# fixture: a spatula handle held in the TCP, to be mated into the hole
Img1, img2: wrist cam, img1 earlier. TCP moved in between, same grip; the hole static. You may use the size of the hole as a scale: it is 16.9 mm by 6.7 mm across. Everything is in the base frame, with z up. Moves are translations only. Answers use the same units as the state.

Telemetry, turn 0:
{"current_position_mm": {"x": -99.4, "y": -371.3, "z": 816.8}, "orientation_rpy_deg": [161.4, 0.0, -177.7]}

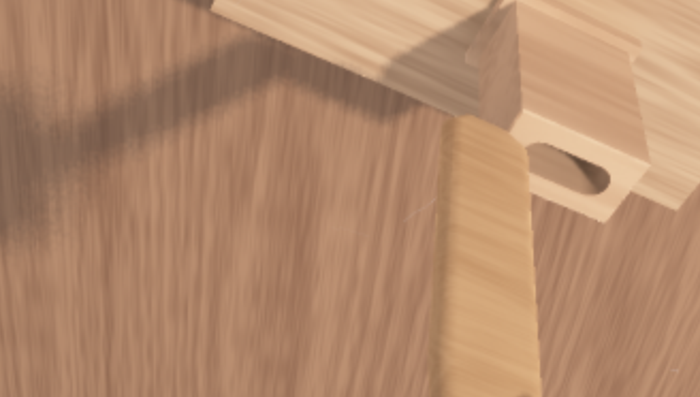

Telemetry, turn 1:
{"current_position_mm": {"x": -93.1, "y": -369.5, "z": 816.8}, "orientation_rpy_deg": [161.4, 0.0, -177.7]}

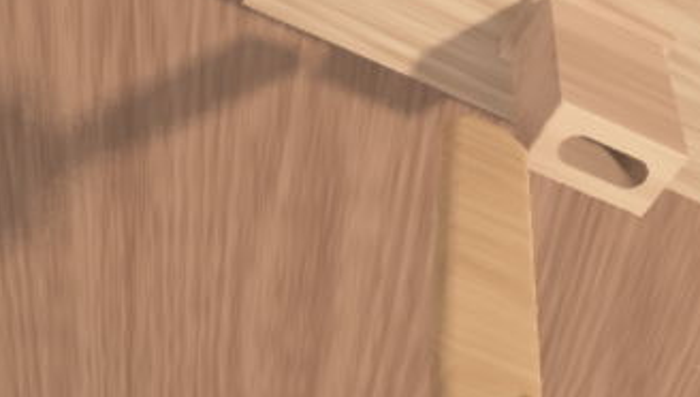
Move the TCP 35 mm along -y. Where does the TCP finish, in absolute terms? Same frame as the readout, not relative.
{"x": -93.1, "y": -404.5, "z": 816.8}
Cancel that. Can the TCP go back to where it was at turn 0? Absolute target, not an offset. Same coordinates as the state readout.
{"x": -99.4, "y": -371.3, "z": 816.8}
